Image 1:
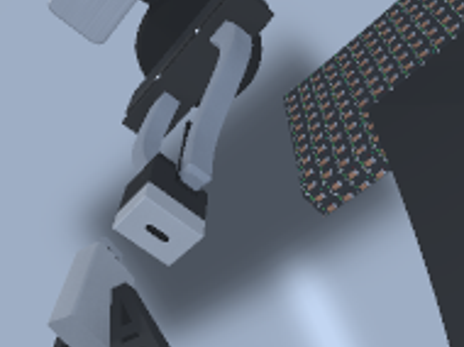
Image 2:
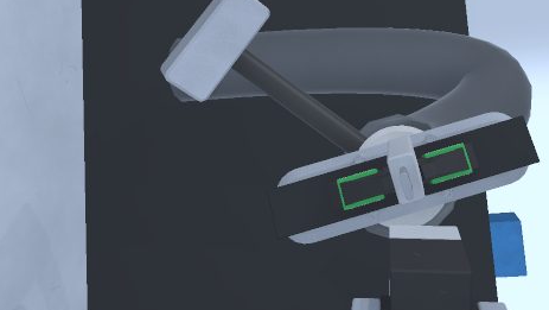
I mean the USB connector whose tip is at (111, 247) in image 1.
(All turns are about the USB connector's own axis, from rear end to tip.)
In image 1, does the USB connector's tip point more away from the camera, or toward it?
away
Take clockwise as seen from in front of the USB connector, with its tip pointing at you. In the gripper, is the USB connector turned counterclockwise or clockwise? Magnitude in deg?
1° counterclockwise
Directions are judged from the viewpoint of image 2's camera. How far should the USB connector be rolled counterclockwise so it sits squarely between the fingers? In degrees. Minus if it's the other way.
-1
